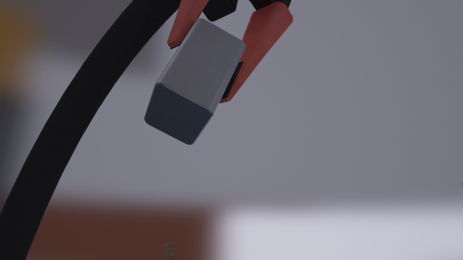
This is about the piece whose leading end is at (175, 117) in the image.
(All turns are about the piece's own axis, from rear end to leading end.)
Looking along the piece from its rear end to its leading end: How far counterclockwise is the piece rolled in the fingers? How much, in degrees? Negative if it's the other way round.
-31

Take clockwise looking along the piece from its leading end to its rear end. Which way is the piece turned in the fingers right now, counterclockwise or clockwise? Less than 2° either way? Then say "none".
Counterclockwise

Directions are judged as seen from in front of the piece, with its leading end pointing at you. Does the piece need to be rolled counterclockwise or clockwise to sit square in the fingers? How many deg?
Clockwise, 31°

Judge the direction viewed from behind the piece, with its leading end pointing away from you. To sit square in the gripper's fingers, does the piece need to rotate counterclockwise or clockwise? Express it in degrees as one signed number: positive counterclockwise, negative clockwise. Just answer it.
31
